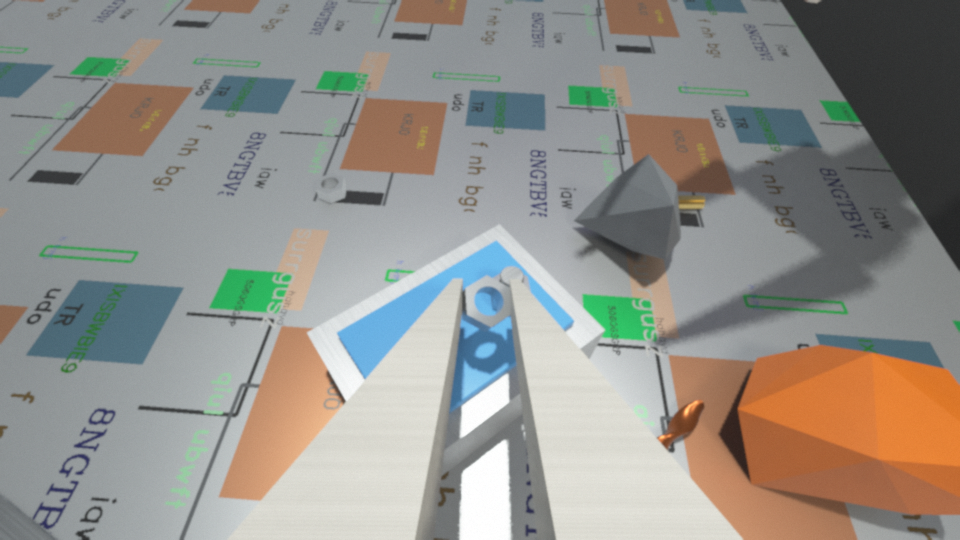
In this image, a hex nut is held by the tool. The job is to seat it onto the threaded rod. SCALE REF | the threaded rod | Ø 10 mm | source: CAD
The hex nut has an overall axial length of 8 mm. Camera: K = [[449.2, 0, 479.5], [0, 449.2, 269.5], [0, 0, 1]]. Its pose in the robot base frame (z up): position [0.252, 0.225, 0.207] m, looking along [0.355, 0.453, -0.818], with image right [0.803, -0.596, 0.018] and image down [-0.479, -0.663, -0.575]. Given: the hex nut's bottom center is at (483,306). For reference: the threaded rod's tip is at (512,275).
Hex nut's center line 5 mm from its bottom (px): (486,303)
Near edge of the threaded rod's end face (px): (511,285)
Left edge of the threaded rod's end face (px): (500,274)
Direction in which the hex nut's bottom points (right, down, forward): [-0.23, 0.32, 0.92]
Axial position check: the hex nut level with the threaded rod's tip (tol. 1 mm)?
No
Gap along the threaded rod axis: 9.2 mm
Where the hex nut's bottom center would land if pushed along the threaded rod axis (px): (482,319)
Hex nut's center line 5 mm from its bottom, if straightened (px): (483,299)
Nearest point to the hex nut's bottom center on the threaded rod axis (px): (513,261)
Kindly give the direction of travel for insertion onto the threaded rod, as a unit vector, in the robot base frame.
[0.00, 0.00, -1.00]
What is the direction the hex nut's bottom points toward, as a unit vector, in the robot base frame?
[-0.01, 0.35, -0.94]
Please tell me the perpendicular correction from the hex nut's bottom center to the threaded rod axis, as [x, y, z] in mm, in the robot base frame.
[21.7, 9.0, 0.0]
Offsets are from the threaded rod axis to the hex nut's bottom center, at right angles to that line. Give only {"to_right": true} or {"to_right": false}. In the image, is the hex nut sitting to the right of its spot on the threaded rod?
{"to_right": false}
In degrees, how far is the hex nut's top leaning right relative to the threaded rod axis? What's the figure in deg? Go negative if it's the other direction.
14
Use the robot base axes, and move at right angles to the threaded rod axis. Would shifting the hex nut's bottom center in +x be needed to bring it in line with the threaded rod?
Yes
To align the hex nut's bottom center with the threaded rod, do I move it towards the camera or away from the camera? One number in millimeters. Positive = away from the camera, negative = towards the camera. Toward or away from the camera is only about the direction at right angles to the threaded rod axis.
21.3
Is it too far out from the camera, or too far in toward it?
Too far in toward the camera, 21.3 mm.
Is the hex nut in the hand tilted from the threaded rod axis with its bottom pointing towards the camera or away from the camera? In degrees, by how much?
Away, 15 deg
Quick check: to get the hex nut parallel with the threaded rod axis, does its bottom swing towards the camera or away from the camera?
Towards
